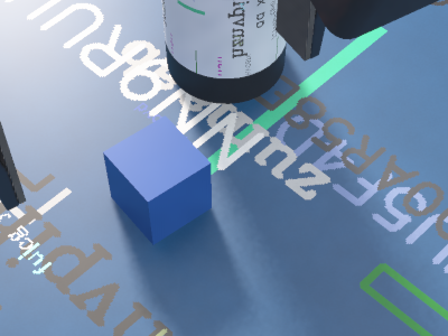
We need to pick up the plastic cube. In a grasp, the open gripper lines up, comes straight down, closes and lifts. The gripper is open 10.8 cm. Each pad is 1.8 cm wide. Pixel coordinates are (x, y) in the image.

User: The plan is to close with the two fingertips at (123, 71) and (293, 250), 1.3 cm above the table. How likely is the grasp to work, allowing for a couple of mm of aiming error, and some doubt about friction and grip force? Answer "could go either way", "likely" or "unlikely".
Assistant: could go either way
